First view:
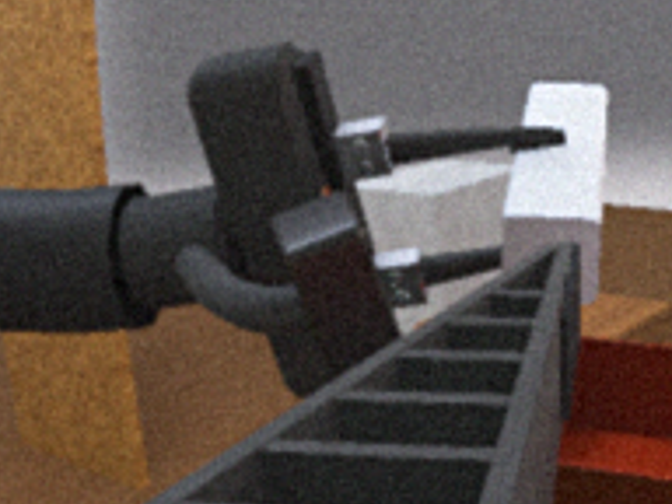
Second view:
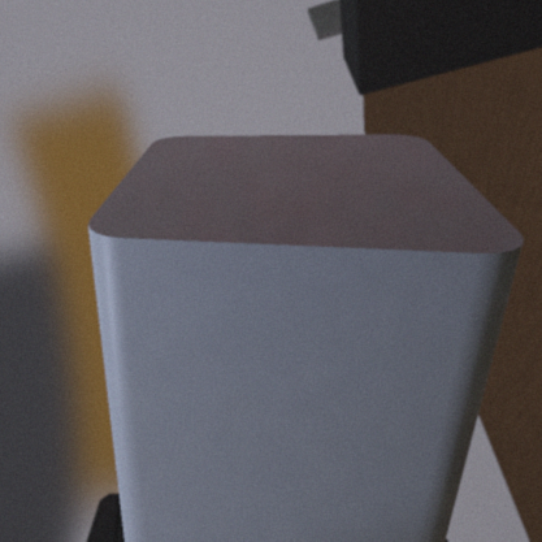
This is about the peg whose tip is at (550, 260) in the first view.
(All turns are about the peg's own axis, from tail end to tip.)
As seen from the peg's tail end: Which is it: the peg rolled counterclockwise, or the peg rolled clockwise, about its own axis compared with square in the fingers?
counterclockwise
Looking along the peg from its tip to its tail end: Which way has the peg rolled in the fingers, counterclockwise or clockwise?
clockwise
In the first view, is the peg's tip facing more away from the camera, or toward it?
toward
